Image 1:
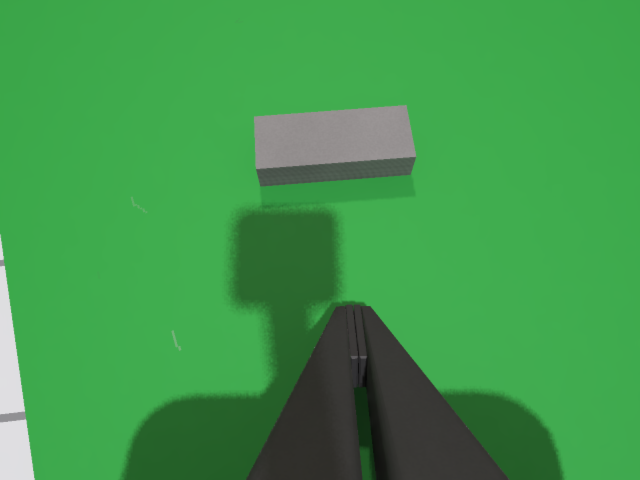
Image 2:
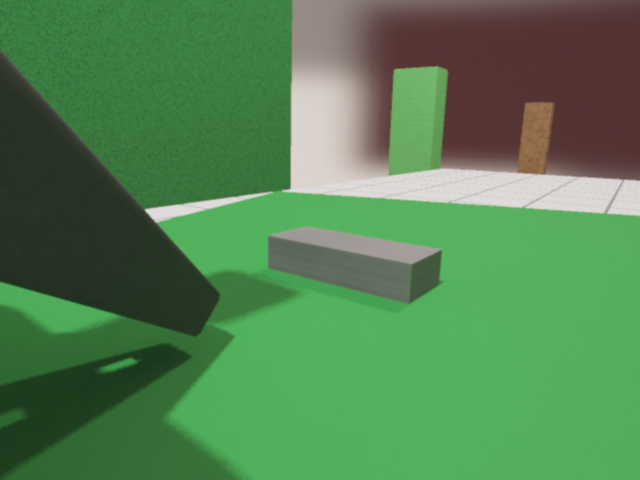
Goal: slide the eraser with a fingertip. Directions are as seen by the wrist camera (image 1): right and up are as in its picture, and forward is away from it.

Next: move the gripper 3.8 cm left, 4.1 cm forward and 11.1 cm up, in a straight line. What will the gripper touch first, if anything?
The eraser

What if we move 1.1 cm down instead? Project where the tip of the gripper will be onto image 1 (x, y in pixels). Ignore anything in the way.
[352, 352]

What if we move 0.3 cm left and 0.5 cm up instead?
[344, 301]

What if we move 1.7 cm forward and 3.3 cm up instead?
[349, 216]
